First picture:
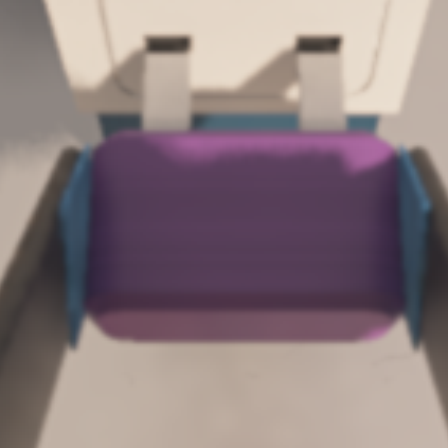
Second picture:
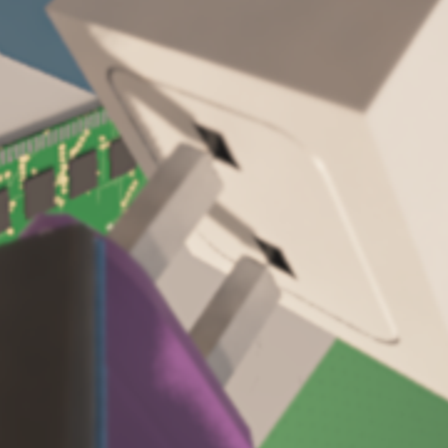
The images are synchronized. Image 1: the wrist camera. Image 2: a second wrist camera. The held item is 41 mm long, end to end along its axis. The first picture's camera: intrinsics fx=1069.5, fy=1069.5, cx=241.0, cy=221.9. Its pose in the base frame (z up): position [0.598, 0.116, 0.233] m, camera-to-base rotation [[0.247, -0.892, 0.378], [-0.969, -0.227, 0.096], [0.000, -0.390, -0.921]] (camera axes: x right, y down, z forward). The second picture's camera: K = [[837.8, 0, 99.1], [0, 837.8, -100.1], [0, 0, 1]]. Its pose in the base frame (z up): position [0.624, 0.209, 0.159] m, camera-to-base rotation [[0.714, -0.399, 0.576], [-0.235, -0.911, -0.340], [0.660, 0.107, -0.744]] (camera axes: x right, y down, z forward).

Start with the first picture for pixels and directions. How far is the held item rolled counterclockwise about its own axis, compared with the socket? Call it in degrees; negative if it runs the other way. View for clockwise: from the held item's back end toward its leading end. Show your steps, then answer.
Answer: Across its leading end, its midline runs from (147, 58) to (341, 58)
Matched to the socket, that would run from (147, 58) to (341, 58)
So it's rolled about 0°
Answer: 0
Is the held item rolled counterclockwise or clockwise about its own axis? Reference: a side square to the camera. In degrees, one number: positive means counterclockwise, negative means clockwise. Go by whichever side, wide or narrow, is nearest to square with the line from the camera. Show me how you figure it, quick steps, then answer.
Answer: Across its leading end, its midline runs from (147, 58) to (341, 58)
Square to the camera, that would run from (147, 58) to (341, 58)
So it's rolled about 0°
Answer: 0
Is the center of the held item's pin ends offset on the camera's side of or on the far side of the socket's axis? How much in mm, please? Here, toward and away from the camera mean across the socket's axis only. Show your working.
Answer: The first picture: leading end at (244, 58), socket at (243, 43)
The second picture: leading end at (235, 219), socket at (247, 204)
Let g be the gap along the axis, d the offset away from the first picture's camera, and s the offset to the right in the first picture
s ≈ 0.1 mm
In the first picture it looks 2.1 mm out along the axis: 0.84 g + 0.54 d = 2.1
In the second picture it looks -0.1 mm across the axis (right is positive): -0.81 d + 0.58 s = -0.1
Solving: g = 2.4 mm, d = 0.2 mm
Answer: far side, 0.2 mm
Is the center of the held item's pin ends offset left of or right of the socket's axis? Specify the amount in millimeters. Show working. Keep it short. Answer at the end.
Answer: Leading end at (244, 58), socket at (243, 43)
Gap along the axis ≈ 2.4 mm
Pushed straight in, it lands at (244, 44)
Its miss has a component of 0.9 px right
Scale that way ≈ 6.82 px/mm
Offset = 0.9 / 6.82 = 0.1 mm
Answer: right, 0.1 mm
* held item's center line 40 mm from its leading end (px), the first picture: (244, 320)
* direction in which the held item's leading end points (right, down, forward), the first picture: [0.00, -0.92, 0.39]
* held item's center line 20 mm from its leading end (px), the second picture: (133, 364)
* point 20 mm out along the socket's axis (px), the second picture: (147, 346)
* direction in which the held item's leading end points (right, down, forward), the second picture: [0.63, -0.61, 0.47]
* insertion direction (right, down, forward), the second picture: [0.63, -0.61, 0.47]
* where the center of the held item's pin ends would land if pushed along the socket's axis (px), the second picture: (246, 204)
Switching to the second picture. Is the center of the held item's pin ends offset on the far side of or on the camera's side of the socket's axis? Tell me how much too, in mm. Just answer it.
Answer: far side, 0.2 mm
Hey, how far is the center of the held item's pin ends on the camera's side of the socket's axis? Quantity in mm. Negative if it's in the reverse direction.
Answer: -0.2
